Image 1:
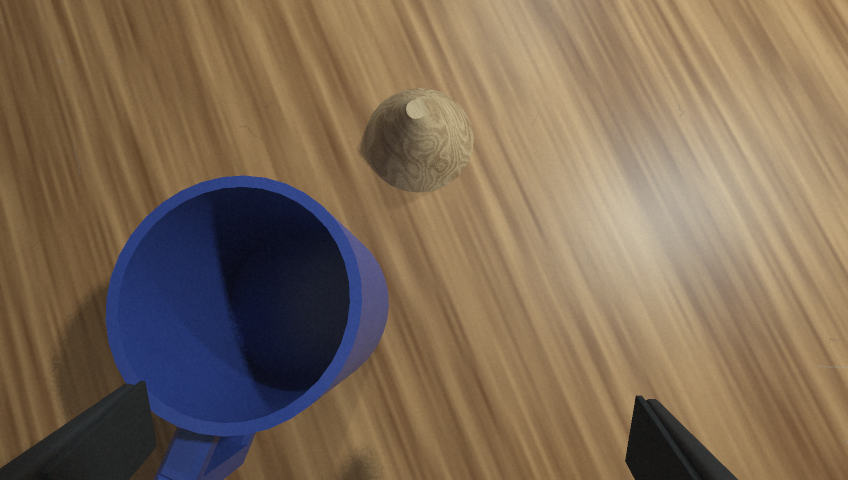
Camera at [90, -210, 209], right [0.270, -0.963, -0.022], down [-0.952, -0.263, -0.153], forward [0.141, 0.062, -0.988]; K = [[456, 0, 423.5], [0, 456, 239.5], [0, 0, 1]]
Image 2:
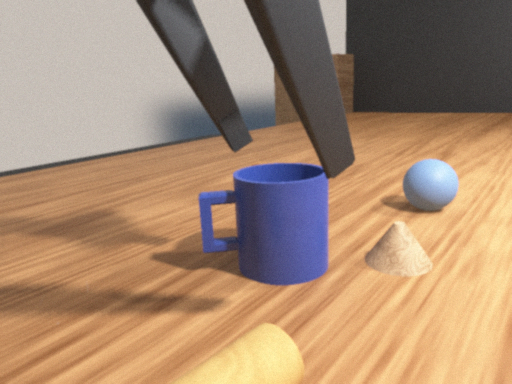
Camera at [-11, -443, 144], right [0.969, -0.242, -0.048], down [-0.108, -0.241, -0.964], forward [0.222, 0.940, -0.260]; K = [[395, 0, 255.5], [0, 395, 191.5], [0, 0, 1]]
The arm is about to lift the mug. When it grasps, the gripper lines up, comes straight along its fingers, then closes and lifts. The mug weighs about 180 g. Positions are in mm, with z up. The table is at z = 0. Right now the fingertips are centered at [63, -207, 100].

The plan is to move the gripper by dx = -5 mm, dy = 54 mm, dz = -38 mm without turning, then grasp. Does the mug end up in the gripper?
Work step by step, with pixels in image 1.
Open fingertips: [63, 352] and [403, 362]
Their height above the table: 62 mm
Way in: clear.
The fingers overlap it by 22 mm from their tips.
Width at the pads: 69 mm
Once gripped, the pads press on it about 20° from head-on.
Weight: about 180 g
Center of mass: [277, 317]
The pads can hold that.
Answer: Yes

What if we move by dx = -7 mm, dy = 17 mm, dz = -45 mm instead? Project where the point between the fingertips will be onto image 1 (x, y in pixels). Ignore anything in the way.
[346, 394]
